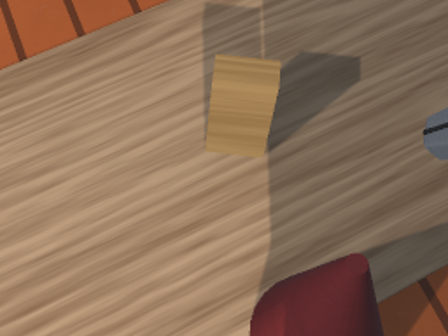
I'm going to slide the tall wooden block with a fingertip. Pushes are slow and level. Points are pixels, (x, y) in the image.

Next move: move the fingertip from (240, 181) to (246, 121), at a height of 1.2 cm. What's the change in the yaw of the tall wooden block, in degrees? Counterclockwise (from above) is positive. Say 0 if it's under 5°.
63
